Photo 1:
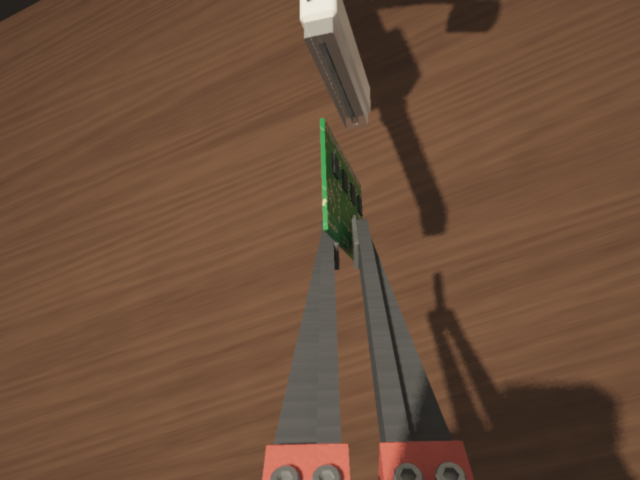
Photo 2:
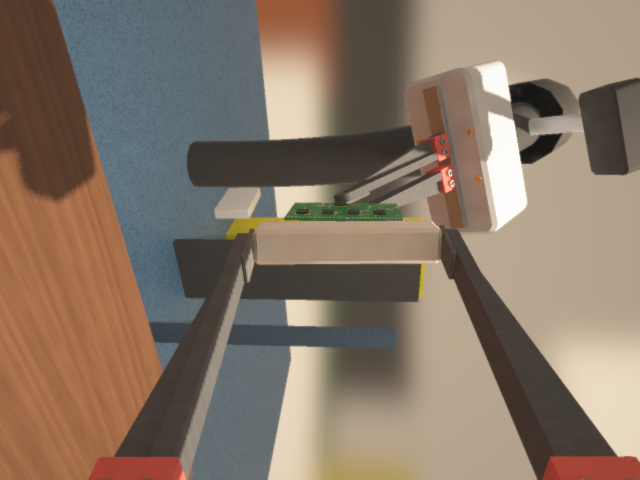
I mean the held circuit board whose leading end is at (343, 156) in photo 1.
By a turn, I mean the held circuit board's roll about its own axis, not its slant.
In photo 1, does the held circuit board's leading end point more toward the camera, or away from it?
away
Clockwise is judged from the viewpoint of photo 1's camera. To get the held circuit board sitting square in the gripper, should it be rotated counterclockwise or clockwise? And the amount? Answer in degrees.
clockwise, 15°
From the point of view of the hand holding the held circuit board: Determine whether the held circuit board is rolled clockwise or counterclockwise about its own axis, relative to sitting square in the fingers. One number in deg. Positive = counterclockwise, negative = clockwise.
15
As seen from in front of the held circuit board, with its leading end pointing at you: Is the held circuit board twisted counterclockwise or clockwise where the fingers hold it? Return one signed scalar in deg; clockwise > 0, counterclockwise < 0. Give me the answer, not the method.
15
